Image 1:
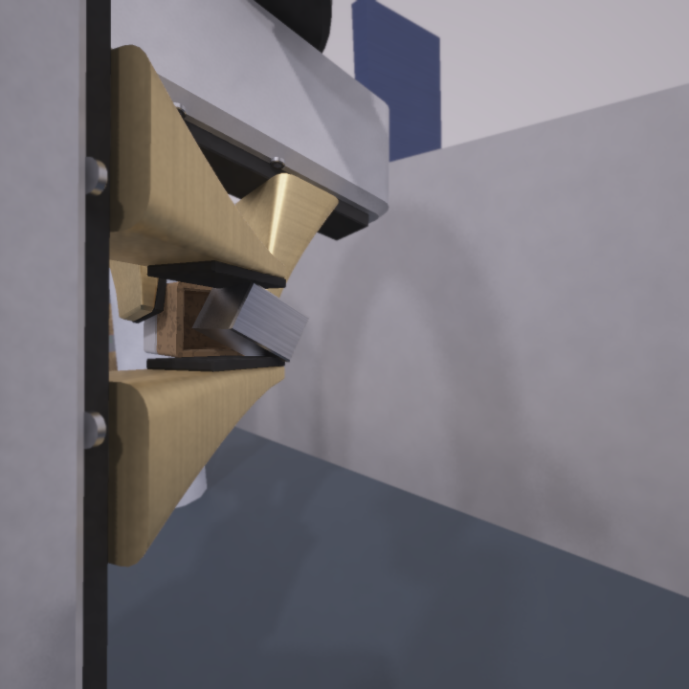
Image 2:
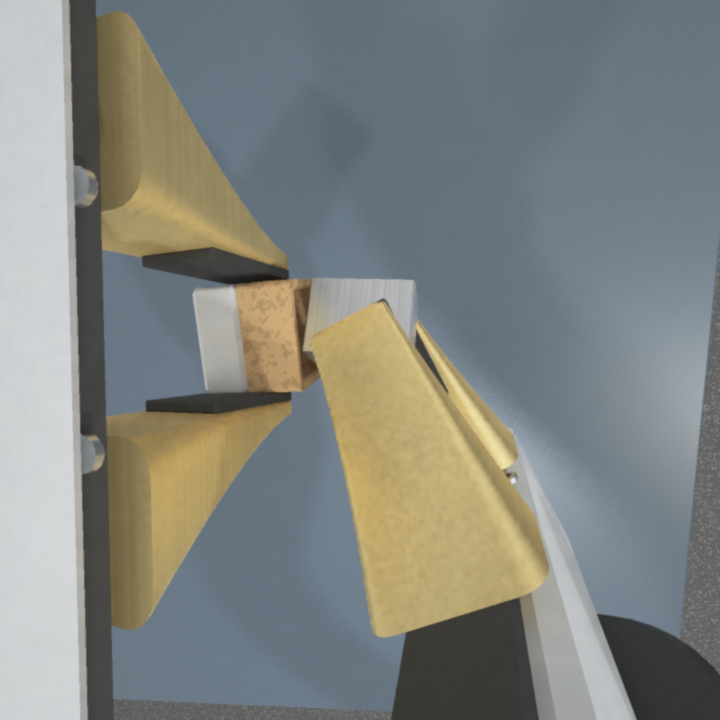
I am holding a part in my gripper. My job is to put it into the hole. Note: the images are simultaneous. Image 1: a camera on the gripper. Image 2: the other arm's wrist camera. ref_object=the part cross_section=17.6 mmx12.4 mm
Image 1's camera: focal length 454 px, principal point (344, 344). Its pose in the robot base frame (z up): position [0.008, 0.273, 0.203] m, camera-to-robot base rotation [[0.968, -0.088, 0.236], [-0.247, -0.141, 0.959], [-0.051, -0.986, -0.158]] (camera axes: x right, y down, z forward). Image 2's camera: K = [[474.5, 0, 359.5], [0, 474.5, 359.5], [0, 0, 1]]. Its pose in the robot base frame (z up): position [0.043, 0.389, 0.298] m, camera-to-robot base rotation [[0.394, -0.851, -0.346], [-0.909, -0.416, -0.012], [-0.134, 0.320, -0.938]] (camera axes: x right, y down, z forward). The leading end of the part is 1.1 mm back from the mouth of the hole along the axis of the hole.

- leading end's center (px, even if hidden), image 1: (229, 322)
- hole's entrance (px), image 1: (221, 321)
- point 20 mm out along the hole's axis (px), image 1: (261, 321)
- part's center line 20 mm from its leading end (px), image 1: (264, 322)
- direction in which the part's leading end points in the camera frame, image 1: [-0.62, -0.04, 0.79]
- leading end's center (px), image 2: (313, 322)
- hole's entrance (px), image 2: (308, 331)
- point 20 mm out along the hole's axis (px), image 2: (391, 326)
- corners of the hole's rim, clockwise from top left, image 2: (294, 289), (313, 287), (321, 367), (303, 380)
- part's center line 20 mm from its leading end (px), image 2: (396, 326)
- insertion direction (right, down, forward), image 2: [-0.98, 0.05, 0.20]
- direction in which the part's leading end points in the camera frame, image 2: [-0.98, -0.05, 0.18]
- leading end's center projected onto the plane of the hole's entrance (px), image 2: (308, 323)
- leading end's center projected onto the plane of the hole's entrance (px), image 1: (227, 322)
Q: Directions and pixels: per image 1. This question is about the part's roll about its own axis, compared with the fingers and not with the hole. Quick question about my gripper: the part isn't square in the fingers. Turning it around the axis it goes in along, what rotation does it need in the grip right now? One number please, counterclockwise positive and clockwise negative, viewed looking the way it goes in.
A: 26°
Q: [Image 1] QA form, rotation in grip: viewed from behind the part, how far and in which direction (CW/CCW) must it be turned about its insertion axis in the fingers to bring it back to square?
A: 26° CCW
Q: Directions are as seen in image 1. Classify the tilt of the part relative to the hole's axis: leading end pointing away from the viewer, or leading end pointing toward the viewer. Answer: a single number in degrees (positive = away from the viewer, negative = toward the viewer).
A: 6
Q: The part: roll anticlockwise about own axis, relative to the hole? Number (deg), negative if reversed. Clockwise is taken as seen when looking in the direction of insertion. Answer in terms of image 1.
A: -26
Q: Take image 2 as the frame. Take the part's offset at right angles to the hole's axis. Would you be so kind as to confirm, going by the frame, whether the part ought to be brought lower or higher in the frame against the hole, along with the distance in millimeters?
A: Lower, 2.0 mm
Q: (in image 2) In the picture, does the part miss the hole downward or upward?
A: It misses upward in the picture.
